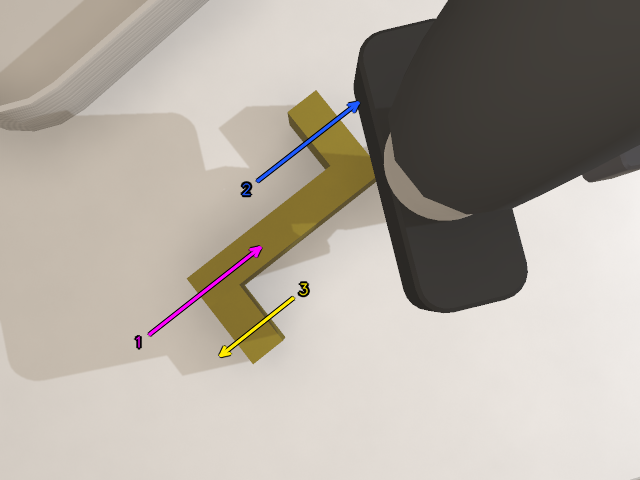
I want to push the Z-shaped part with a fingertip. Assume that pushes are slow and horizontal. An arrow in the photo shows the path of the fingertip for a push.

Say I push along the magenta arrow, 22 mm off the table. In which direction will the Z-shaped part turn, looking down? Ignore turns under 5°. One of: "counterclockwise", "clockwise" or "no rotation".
no rotation
